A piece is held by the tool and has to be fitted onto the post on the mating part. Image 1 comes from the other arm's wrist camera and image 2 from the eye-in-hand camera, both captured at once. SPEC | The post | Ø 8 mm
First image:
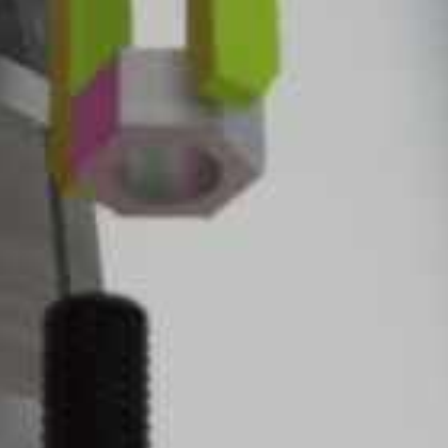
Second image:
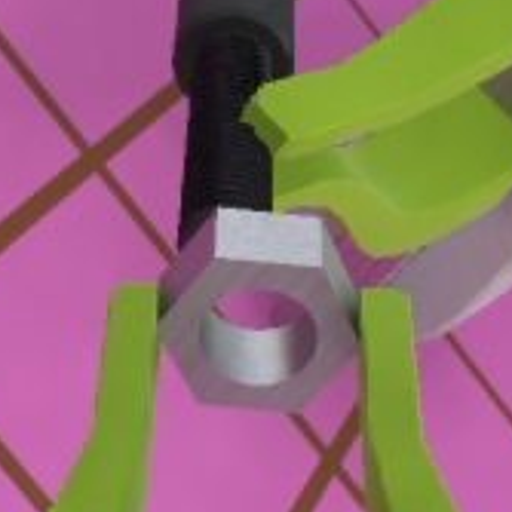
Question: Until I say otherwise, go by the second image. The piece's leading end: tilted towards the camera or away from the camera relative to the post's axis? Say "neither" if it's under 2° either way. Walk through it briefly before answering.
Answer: Leading end at (259, 284)
10 mm back along its center line: (258, 365)
If it were straight, that would be at (257, 365)
The difference has a component of 0.9 px towards the camera
At about 11.58 px/mm, that's 0.9 / 11.58 = 0.1 mm
Its rear end leans asin(0.1 / 10) = 1° that way, so its leading end points away from the camera
Final answer: neither

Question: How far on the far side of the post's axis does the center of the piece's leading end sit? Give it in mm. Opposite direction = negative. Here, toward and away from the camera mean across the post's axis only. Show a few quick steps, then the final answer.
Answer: The second image: leading end at (259, 284), post at (224, 247)
The first image: leading end at (167, 175), post at (95, 315)
Let g be the gap along the axis, d the offset away from the second image's camera, and s the offset to the right in the second image
s ≈ 2.7 mm
In the second image it looks 2.6 mm out along the axis: 0.55 g + 0.84 d - 0.02 s = 2.6
In the first image it looks 10.4 mm out along the axis: 0.89 g + 0.26 d + 0.38 s = 10.4
Solving: g = 11.9 mm, d = -4.6 mm
Final answer: -4.6
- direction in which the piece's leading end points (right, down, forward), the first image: [-0.01, 0.94, -0.35]
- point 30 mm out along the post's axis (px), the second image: (213, 492)
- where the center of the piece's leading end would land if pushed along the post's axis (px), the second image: (260, 199)
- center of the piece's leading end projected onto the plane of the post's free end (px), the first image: (169, 317)
